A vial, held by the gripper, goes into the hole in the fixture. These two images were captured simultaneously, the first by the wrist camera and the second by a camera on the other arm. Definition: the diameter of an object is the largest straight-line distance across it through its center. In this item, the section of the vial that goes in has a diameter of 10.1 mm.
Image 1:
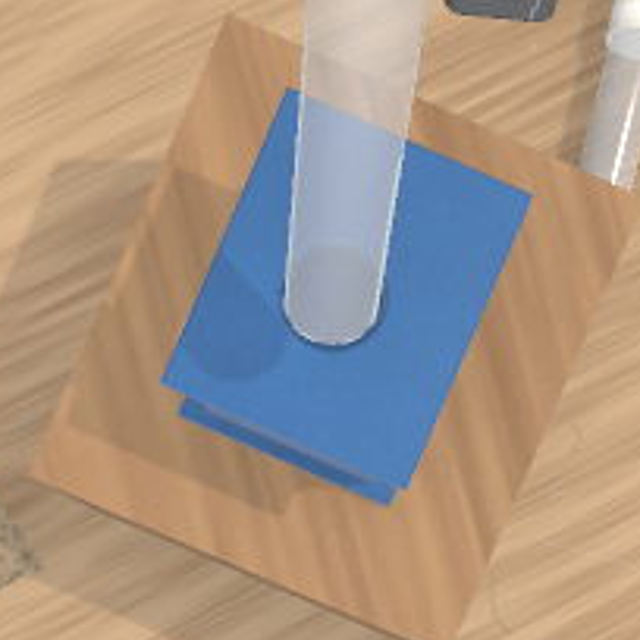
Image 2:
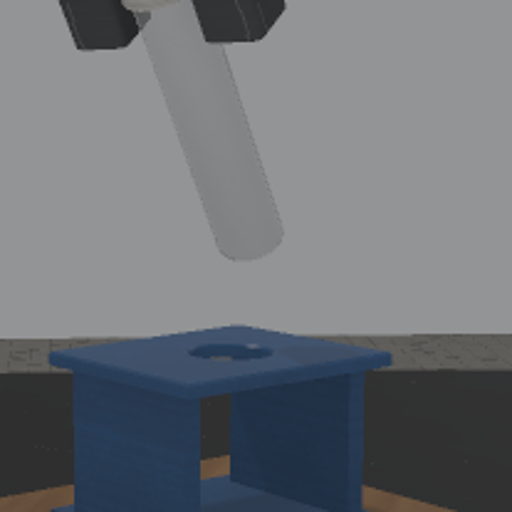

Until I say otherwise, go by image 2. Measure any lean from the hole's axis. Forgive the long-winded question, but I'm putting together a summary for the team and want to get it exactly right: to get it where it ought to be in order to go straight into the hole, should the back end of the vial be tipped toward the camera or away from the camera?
Away
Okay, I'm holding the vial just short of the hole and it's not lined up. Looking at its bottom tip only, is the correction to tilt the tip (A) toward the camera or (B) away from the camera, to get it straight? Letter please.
A
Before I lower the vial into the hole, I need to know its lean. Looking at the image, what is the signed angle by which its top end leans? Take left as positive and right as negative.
15.4°
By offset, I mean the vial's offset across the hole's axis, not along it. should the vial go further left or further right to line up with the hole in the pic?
further left
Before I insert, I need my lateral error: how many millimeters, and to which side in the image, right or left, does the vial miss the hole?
3.2 mm, right
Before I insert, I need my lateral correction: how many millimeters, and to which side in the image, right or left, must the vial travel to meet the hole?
3.2 mm, left
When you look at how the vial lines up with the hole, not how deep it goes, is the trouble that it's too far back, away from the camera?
Yes
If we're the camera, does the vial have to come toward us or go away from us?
toward us
